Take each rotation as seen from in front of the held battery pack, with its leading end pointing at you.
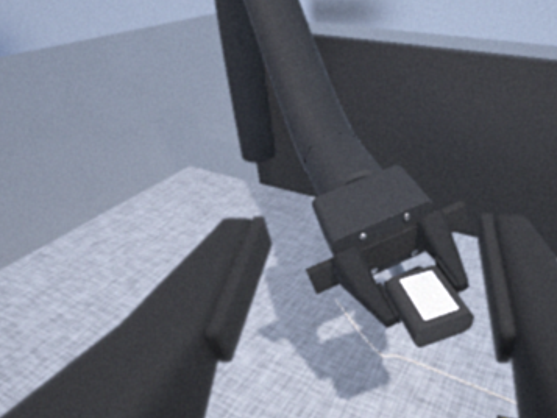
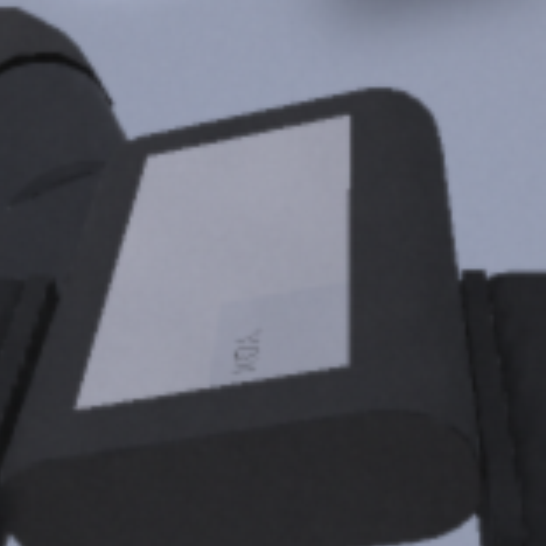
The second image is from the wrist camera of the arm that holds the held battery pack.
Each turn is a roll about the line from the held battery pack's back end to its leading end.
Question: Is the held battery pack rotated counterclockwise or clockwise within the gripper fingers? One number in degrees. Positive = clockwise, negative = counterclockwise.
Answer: +13
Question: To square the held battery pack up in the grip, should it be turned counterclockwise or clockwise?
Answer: counterclockwise
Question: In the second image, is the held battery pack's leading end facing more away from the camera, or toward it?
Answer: away
